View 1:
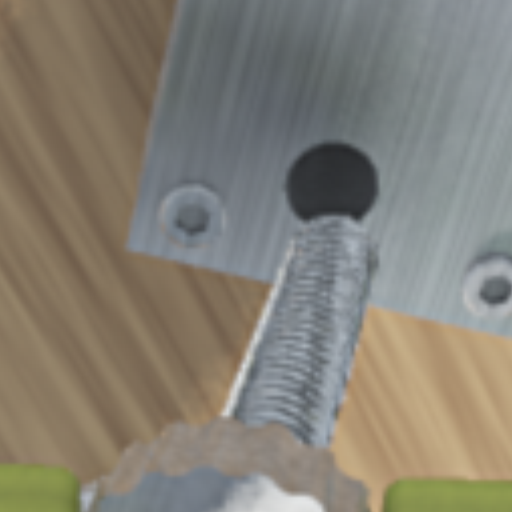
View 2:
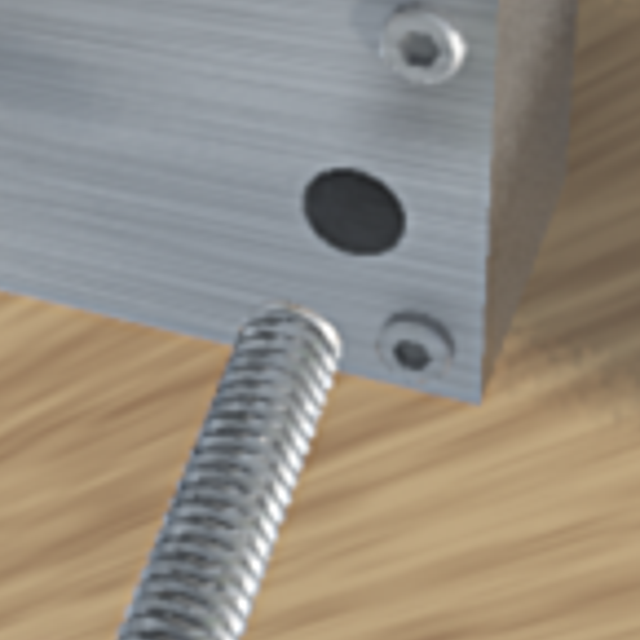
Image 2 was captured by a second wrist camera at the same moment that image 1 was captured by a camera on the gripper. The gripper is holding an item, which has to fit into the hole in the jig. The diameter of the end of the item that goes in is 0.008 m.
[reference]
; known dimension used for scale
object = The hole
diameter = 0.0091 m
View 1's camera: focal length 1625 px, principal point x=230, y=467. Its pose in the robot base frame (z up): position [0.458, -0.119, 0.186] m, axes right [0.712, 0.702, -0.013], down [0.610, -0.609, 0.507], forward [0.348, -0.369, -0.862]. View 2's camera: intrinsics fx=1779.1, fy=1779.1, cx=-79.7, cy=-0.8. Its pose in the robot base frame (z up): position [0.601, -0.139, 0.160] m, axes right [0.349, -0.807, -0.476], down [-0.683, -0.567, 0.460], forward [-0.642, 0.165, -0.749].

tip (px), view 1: x=334, y=255
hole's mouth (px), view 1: x=332, y=187
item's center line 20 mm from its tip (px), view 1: x=302, y=354
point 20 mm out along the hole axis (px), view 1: x=341, y=269
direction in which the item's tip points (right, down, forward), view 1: [0.18, -0.50, 0.85]
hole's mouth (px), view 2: x=353, y=212
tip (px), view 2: x=292, y=334
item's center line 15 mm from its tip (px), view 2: x=236, y=484
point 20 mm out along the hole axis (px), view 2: x=277, y=354
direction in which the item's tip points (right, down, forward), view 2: [0.42, -0.60, 0.68]
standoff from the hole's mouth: 16.8 mm
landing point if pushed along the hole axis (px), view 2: x=355, y=216
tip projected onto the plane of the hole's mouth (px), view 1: x=327, y=187
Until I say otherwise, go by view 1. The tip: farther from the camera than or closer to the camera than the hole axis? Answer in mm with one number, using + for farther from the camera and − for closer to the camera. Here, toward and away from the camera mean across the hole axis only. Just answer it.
0.0
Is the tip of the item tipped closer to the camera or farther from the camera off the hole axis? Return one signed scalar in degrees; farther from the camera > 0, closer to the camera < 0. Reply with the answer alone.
+1
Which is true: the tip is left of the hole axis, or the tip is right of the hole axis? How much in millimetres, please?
0.4 mm left
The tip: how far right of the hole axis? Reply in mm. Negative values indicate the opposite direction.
-0.4
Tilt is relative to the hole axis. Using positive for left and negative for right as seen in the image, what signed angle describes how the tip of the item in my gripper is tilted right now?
-10°
